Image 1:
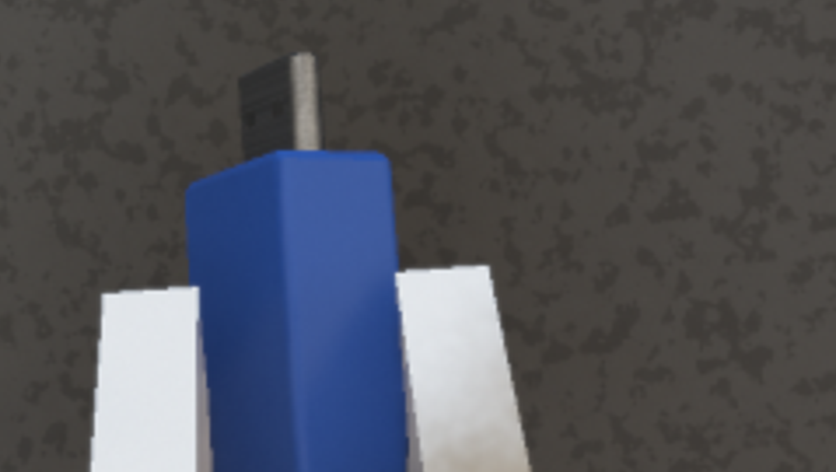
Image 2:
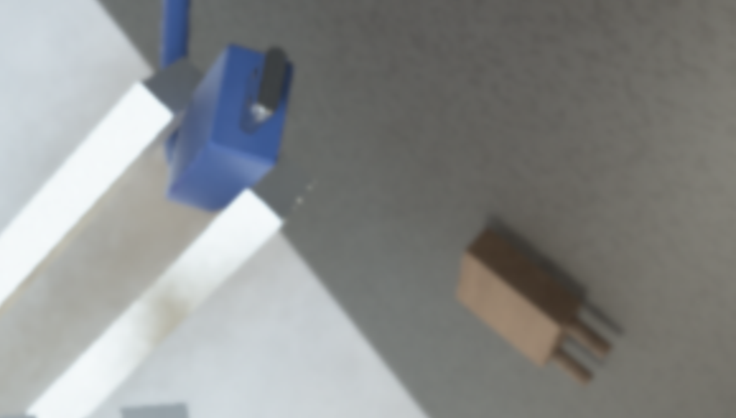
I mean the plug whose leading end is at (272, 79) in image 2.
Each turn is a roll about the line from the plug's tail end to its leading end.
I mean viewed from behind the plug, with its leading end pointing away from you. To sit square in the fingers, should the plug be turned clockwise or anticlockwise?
anticlockwise
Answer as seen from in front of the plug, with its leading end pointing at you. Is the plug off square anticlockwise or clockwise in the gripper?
anticlockwise
